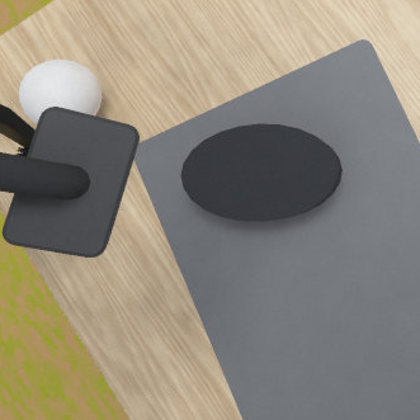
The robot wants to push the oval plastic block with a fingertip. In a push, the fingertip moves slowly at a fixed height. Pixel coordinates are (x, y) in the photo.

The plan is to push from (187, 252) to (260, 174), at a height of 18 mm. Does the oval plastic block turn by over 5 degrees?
No.
